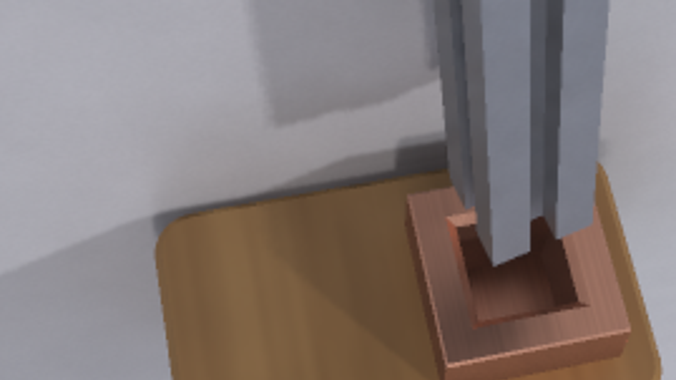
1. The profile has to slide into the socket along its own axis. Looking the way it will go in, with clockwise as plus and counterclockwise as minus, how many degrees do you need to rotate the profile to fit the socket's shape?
+11°
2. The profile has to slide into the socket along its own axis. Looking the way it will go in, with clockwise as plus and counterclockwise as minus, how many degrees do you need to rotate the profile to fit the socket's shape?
+11°
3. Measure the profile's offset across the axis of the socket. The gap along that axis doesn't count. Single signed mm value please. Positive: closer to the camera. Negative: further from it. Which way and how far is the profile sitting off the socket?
0.7
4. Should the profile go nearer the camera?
No
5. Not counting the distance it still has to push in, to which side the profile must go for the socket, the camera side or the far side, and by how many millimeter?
To the far side, 0.7 mm.
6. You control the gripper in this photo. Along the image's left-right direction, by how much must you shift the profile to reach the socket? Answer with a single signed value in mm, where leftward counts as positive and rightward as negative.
-1.5 mm
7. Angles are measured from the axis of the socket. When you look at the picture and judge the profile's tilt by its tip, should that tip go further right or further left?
The tip should go further left.
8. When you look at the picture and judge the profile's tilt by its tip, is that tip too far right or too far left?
The tip is too far right.
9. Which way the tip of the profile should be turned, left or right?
It should be turned to the left.
